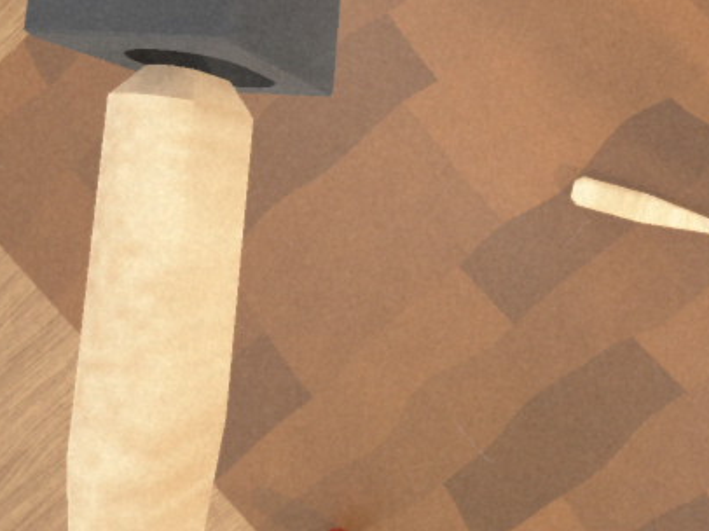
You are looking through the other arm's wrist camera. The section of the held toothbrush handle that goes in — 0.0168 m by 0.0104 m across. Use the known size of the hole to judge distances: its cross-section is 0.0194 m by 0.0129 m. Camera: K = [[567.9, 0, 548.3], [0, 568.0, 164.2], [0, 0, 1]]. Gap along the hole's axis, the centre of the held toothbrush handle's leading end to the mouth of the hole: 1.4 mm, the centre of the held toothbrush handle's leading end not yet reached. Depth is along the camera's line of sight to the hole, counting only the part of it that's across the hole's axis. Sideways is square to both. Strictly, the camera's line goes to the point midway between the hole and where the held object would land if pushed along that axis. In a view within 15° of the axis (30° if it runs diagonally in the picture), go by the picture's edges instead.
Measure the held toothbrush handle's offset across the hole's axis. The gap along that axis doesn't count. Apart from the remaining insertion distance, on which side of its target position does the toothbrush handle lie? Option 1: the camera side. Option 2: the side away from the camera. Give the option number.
1
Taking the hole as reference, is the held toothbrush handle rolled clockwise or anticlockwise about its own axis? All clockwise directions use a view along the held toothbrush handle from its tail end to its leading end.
Anticlockwise
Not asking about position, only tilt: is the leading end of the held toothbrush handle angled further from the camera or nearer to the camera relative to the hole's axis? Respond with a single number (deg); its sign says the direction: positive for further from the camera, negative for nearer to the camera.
0.0
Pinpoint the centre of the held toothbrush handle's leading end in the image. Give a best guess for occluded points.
(190,75)
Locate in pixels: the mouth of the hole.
(206,70)
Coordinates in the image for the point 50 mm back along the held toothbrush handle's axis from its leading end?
(146,509)
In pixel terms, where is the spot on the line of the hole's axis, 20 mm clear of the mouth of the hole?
(191,230)
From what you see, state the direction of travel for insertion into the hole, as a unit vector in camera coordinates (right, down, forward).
[0.05, -1.00, 0.08]
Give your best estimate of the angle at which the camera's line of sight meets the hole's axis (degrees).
79.3 degrees
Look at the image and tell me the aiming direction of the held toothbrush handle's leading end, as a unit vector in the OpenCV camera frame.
[0.05, -1.00, 0.08]
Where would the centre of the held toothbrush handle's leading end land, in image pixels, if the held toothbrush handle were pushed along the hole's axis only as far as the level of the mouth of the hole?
(191,64)
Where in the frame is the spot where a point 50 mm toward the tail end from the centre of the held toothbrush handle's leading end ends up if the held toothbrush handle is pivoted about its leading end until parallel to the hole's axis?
(146,509)
